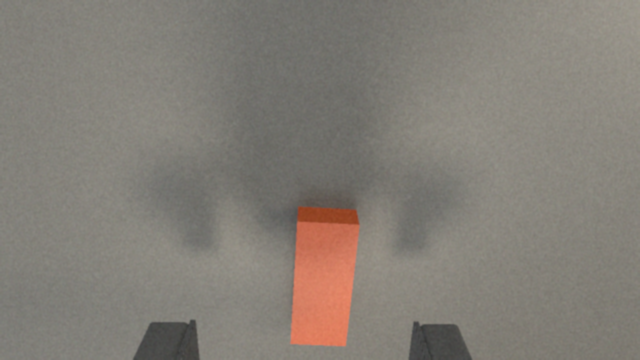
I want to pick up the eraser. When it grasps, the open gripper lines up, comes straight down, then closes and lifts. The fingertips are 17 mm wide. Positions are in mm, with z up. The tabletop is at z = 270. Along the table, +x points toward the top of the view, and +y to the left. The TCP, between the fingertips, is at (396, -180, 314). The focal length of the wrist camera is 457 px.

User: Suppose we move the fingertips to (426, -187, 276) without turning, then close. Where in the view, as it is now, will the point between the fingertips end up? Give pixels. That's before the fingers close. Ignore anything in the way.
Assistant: (323, 206)

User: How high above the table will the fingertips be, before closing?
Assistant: 6 mm

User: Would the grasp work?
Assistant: Yes.

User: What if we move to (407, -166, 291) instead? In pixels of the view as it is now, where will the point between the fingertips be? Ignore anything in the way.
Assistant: (265, 272)
